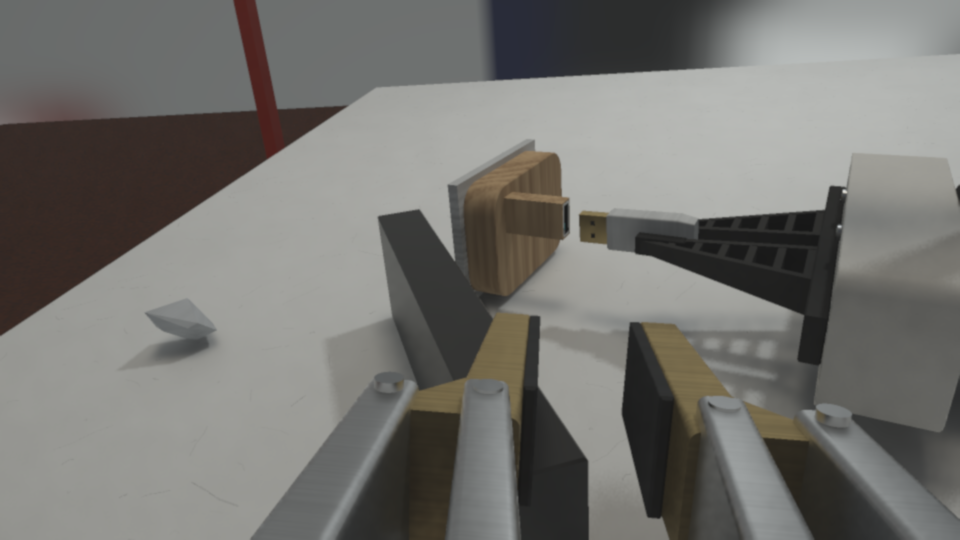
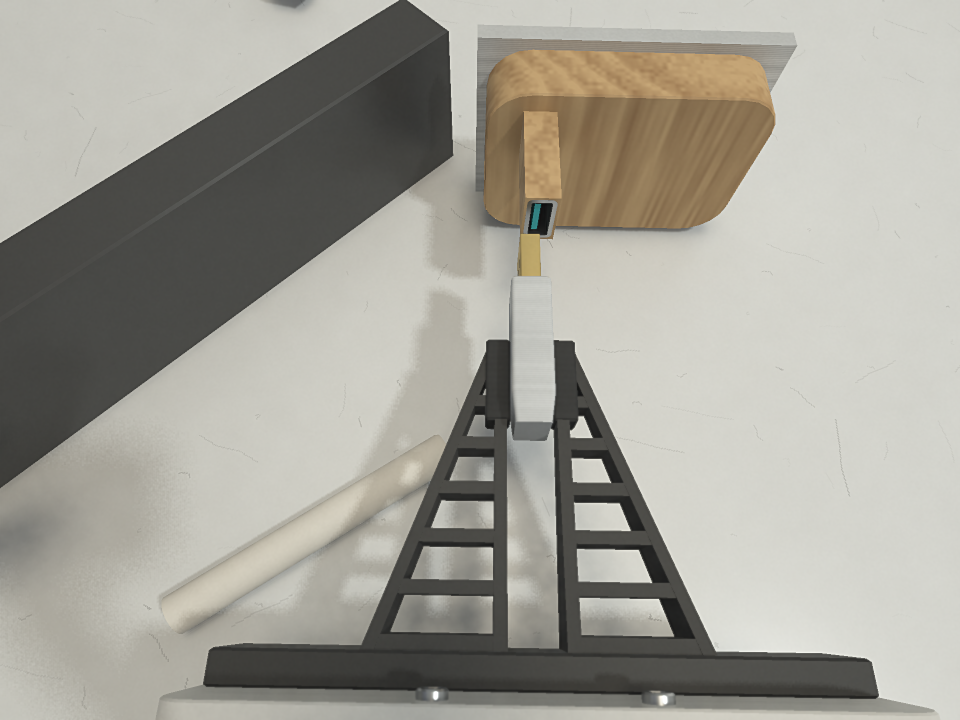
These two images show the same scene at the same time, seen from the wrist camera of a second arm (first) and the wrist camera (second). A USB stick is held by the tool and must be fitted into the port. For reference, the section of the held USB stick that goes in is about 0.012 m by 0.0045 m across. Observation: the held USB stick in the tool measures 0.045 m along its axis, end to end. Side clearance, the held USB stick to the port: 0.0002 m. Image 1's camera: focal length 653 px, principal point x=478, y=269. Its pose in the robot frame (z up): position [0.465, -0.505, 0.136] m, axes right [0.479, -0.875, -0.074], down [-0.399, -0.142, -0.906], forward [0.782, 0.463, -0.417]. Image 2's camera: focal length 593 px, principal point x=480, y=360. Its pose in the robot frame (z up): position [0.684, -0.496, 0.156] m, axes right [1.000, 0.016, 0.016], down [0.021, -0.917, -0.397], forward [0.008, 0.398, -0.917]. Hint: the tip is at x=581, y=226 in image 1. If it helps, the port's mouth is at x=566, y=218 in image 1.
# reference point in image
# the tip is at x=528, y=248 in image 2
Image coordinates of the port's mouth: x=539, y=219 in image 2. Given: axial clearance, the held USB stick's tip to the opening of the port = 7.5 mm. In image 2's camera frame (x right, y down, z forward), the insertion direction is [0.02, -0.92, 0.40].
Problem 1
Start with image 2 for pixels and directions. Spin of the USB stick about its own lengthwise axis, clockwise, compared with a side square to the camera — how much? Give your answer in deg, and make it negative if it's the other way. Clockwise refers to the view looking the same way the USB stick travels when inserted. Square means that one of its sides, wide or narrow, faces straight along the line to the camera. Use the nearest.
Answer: 5
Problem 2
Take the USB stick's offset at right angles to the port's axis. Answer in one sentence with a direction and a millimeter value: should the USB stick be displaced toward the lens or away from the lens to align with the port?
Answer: It should be displaced 1.0 mm toward the lens.
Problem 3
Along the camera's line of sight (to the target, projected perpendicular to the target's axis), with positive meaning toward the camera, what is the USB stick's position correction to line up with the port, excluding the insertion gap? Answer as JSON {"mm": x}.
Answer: {"mm": 1.0}
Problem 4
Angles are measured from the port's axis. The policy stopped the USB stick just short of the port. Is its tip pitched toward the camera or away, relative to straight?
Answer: Its tip is pitched away from the camera.
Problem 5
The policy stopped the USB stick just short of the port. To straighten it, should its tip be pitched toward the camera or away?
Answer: Its tip should be pitched toward the camera.
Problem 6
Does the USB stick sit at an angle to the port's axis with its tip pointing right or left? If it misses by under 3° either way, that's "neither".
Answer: neither
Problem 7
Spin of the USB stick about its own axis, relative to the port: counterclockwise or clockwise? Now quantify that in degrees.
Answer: Counterclockwise, 1°
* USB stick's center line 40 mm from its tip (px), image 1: x=682, y=235
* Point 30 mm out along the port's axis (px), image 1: x=638, y=227
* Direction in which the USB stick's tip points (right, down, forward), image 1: [-0.87, -0.12, 0.48]
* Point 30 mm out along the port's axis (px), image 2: x=543, y=333
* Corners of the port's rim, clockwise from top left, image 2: x=531, y=202, x=553, y=203, x=546, y=235, x=527, y=234
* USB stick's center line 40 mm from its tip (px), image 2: x=531, y=409
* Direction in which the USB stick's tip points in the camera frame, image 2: [0.02, -0.91, 0.42]
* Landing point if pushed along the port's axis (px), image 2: x=527, y=222
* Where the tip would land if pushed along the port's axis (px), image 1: x=563, y=224
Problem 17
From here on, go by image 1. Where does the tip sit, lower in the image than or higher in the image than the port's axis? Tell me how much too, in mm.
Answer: Lower, 2.3 mm
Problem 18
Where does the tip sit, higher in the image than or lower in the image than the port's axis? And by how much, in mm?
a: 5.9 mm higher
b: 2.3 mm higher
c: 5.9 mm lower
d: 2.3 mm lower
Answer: d
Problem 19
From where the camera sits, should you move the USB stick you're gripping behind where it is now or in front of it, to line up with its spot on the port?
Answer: Behind
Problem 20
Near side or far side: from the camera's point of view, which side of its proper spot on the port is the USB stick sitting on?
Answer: Near side
